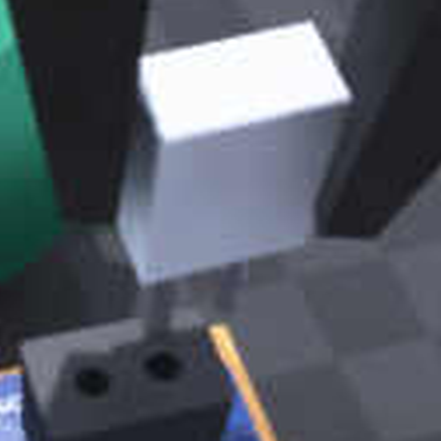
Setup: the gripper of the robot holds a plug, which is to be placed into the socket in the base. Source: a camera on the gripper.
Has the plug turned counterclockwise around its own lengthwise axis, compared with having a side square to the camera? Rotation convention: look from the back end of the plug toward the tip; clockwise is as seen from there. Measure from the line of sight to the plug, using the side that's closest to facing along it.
yes
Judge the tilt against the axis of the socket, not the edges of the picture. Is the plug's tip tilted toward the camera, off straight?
No.
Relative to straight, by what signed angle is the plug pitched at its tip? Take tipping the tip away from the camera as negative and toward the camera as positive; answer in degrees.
-3.6°
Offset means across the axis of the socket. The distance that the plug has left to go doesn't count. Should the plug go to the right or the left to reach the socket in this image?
The left
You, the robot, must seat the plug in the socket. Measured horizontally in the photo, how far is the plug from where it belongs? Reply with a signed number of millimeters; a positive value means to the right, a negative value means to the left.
+6 mm
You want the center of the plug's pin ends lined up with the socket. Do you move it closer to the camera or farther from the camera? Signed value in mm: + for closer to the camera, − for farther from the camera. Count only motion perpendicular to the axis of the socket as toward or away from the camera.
9
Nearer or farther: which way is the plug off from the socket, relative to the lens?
Farther
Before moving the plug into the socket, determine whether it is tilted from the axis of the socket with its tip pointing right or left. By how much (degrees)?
right, 0.6°
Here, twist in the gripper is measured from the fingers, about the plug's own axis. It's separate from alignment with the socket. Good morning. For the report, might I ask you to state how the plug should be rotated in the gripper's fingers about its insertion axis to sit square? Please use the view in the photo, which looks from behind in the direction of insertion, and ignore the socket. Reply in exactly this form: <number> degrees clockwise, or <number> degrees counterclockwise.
19.0 degrees clockwise
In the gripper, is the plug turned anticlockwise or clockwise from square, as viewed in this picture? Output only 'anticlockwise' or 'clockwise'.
anticlockwise
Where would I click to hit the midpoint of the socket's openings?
(128, 370)
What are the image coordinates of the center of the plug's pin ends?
(191, 311)
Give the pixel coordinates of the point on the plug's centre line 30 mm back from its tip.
(234, 96)
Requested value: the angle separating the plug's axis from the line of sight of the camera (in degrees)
36.5°
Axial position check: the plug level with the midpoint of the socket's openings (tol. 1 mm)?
yes
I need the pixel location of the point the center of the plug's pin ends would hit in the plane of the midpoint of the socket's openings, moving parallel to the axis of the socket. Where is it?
(190, 314)
